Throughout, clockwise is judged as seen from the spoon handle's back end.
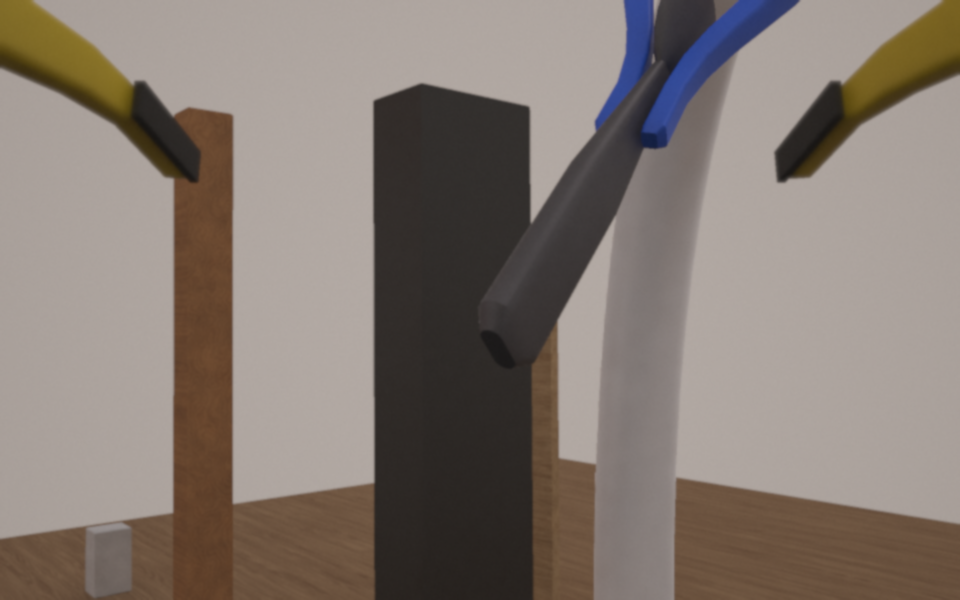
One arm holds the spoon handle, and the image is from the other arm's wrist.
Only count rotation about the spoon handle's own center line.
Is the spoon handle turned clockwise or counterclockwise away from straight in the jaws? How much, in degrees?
Clockwise, 15°
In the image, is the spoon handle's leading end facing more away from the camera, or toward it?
Toward
